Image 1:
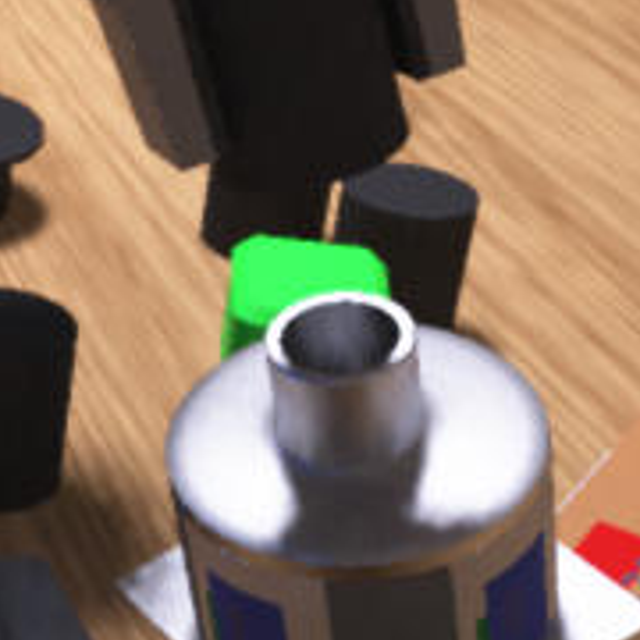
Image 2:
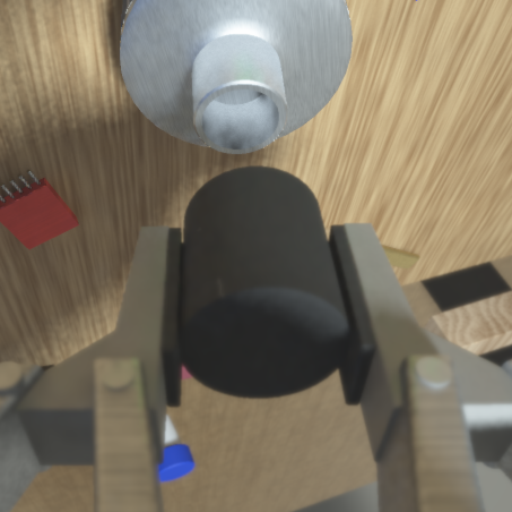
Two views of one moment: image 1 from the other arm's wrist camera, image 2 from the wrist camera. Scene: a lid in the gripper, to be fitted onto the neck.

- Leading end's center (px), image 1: [312, 155]
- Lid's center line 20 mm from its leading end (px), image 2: [258, 296]
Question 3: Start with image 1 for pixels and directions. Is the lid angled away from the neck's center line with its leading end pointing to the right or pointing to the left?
Right
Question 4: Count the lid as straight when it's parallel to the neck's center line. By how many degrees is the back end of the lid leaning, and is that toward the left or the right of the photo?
7°, toward the left.
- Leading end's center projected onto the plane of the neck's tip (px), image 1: [333, 328]
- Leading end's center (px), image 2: [251, 224]
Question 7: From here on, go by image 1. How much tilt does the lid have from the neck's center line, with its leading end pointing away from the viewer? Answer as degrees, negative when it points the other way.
-13
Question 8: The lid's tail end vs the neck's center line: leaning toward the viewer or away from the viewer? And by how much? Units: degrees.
13 degrees away
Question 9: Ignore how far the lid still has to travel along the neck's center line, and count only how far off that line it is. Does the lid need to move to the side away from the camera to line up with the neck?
No
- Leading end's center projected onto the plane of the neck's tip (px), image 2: [241, 113]
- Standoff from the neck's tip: 0.0311 m
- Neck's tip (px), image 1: [339, 336]
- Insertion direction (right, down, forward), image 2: [-0.03, -0.87, 0.50]
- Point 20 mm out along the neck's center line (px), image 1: [325, 226]
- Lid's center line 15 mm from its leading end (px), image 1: [286, 56]
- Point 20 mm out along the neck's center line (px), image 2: [246, 188]
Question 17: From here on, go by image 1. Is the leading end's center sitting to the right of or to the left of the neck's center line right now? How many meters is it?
0.0007 m left
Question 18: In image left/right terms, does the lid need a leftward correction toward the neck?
No
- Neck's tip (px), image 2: [240, 121]
